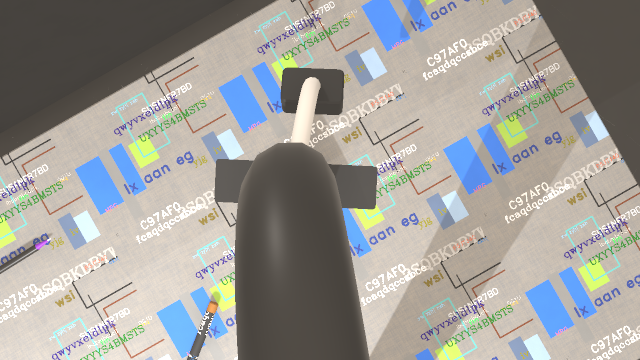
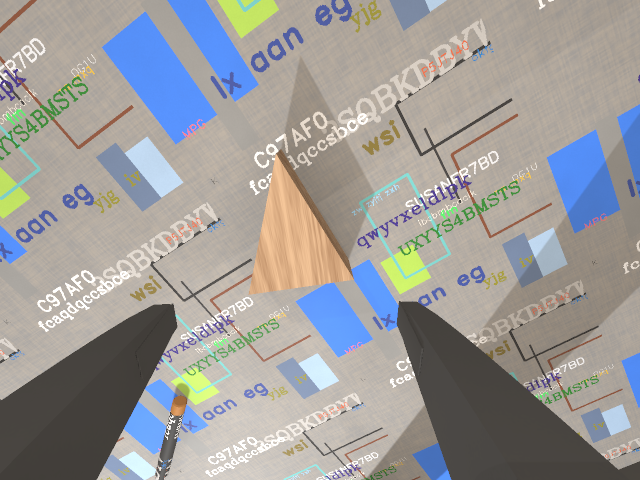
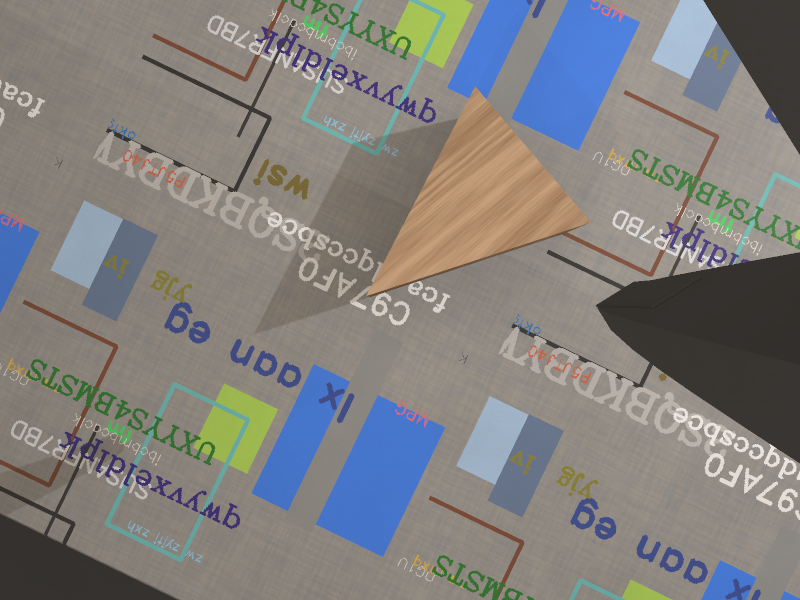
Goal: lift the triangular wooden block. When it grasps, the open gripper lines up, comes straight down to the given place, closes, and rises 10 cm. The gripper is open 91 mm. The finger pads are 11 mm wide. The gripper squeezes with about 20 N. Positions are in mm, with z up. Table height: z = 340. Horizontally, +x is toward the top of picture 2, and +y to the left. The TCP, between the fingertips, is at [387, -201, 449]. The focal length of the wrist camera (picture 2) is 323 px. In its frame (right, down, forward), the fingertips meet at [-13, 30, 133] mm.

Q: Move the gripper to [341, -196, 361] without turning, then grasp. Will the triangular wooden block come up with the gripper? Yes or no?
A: No

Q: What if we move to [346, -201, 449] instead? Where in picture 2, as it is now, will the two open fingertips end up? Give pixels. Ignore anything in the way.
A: [189, 392] and [390, 388]

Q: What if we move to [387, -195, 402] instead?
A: [199, 266] and [365, 264]

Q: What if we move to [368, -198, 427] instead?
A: [192, 321] and [376, 318]

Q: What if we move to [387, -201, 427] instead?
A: [194, 288] and [385, 286]
